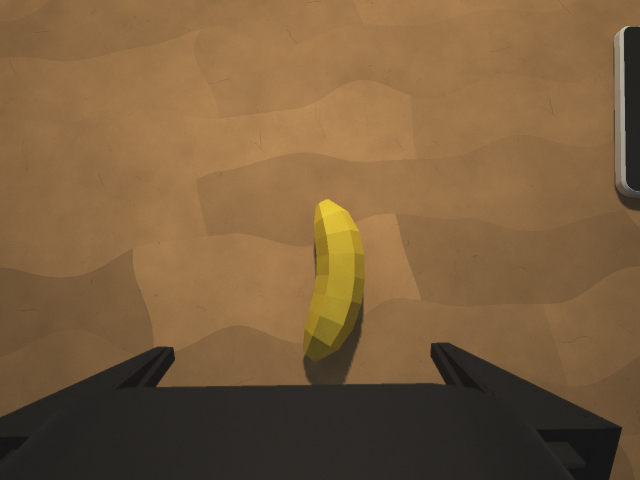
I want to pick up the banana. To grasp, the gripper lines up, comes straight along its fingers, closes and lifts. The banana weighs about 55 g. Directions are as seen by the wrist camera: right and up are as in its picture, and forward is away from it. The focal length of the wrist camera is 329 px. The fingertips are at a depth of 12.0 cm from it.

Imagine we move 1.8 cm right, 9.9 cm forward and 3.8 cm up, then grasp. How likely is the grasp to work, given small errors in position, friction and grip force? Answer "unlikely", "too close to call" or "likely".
too close to call

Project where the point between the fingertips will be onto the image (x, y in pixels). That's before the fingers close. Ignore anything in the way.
(337, 243)

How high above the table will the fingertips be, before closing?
2.1 cm

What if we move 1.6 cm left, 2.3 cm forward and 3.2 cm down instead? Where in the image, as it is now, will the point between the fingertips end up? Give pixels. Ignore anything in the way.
(267, 407)

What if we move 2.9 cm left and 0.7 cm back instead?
(215, 358)

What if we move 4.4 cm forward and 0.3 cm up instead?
(307, 314)

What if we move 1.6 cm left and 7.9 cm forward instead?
(282, 306)
